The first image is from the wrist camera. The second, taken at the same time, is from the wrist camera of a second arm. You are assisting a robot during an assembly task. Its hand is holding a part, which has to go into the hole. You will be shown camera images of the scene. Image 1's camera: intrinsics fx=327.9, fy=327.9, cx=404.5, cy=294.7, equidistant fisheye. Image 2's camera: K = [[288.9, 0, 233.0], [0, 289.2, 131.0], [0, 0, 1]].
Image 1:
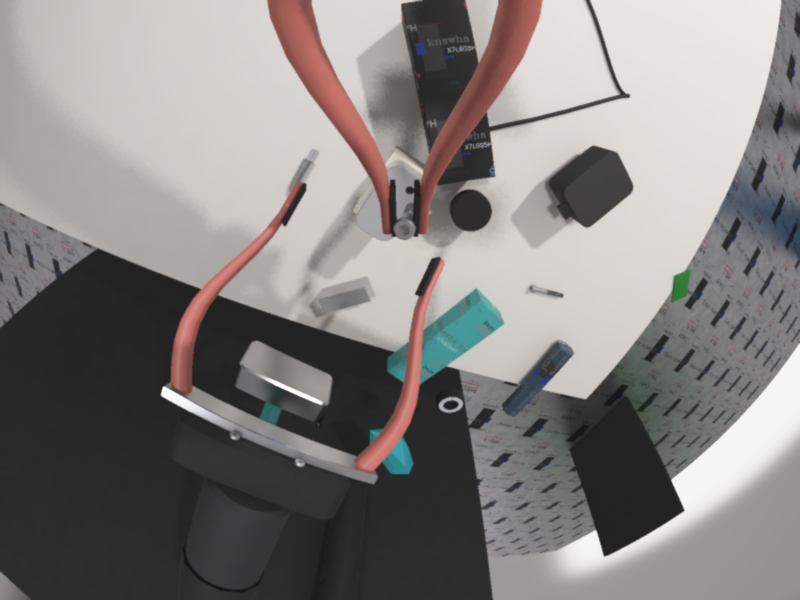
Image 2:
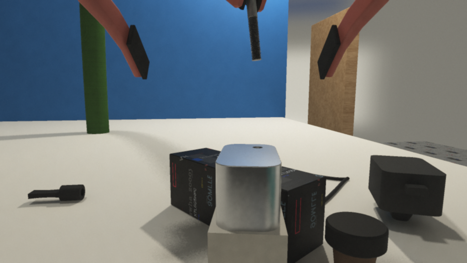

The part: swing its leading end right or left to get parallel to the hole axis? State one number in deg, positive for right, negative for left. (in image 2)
-6
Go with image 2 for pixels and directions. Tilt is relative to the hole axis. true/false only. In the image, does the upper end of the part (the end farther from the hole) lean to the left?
true
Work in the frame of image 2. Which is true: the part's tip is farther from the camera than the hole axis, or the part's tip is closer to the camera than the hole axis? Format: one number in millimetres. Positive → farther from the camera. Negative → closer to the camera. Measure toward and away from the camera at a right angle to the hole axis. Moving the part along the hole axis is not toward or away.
1.6
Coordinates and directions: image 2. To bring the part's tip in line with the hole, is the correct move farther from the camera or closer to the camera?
closer
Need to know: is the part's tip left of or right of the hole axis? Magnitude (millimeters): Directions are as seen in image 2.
left, 1.1 mm
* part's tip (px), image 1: (411, 207)
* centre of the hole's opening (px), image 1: (409, 190)
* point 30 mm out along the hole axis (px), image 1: (410, 203)
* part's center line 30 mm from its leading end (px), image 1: (406, 223)
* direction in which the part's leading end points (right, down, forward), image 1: [0.08, -0.46, 0.89]
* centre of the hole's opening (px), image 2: (257, 147)
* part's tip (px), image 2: (256, 60)
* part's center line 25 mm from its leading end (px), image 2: (251, 7)
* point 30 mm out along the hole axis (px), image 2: (258, 87)
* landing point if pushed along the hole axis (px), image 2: (255, 146)
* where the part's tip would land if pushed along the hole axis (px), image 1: (409, 187)
